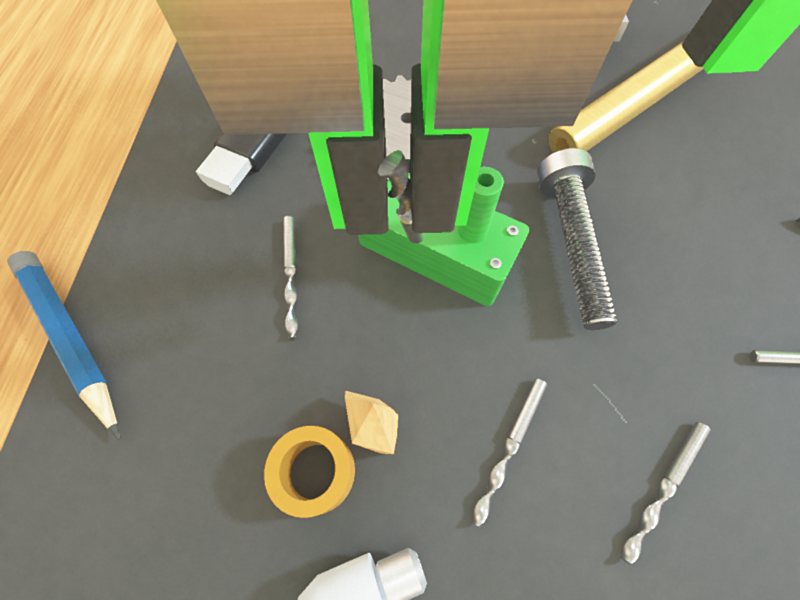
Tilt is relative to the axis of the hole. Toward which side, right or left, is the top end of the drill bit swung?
left

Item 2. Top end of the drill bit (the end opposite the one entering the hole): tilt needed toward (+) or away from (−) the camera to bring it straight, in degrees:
-20°

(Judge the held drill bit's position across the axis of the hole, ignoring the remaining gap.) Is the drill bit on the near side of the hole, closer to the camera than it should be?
Yes

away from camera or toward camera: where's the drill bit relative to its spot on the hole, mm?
toward camera, 27.9 mm

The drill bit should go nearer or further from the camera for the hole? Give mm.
Further, 27.9 mm.

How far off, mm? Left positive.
17.5 mm

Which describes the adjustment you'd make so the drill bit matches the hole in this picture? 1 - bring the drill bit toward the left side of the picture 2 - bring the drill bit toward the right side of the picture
2

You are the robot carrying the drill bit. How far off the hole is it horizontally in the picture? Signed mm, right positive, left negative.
-17.5 mm
